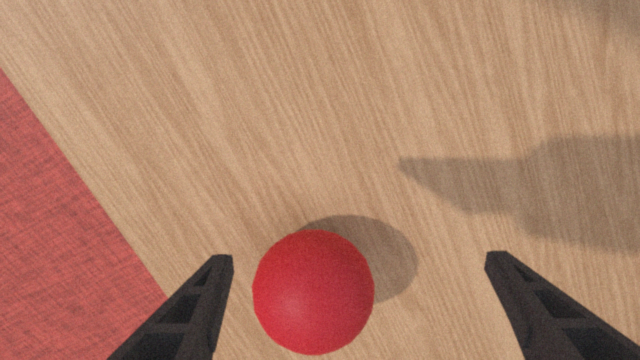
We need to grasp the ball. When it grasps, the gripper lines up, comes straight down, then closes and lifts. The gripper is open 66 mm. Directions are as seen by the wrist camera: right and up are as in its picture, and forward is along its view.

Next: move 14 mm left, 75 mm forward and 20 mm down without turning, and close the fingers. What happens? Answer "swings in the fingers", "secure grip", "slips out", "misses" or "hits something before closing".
secure grip

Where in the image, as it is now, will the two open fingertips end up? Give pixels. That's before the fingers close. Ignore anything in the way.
[230, 281] and [389, 279]

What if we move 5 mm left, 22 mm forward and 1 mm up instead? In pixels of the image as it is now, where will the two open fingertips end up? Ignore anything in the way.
[231, 247] and [446, 244]

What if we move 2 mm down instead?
[233, 272] and [484, 269]

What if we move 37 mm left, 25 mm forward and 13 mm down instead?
[129, 290] and [340, 287]

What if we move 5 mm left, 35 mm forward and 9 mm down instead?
[237, 272] and [435, 270]

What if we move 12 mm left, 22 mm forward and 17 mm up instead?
[205, 194] and [420, 191]

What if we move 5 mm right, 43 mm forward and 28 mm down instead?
[268, 321] and [456, 319]
